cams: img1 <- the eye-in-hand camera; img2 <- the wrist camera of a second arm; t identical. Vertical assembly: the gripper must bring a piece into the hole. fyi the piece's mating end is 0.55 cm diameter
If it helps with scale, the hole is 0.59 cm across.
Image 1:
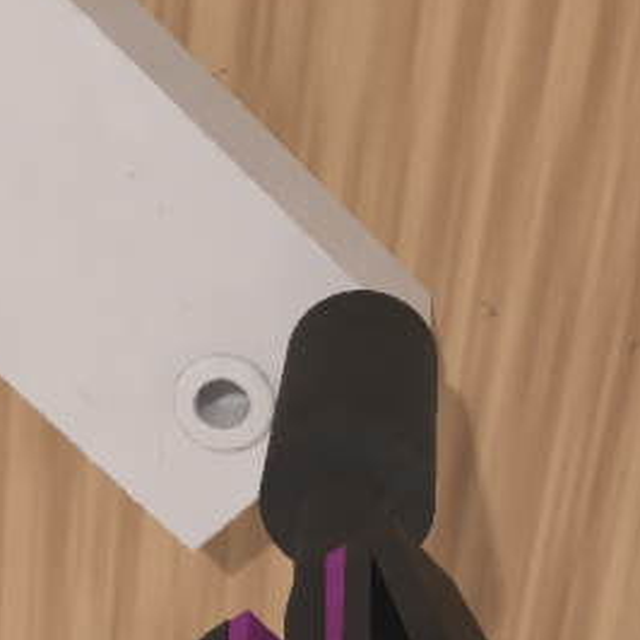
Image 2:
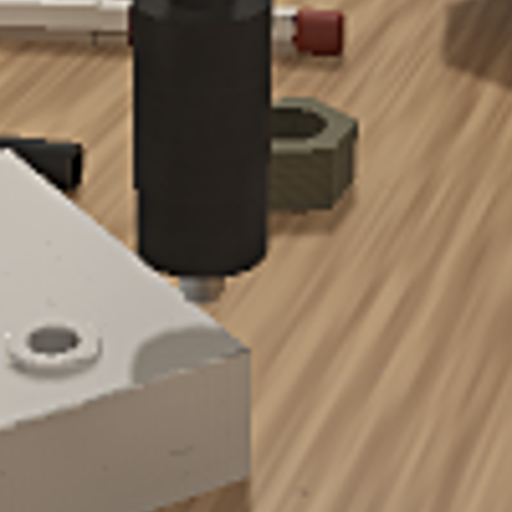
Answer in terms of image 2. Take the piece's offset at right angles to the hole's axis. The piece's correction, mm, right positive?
-17.2 mm
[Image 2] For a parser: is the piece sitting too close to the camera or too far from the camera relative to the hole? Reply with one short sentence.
It is too far from the camera.
